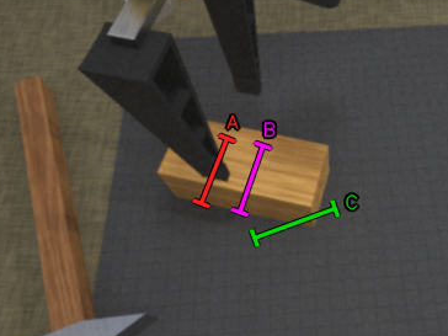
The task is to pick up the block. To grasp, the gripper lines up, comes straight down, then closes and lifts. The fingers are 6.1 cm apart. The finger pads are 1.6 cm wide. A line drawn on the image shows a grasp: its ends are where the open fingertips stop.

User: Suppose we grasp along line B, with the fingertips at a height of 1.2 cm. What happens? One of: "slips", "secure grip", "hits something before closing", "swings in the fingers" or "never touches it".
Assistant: secure grip
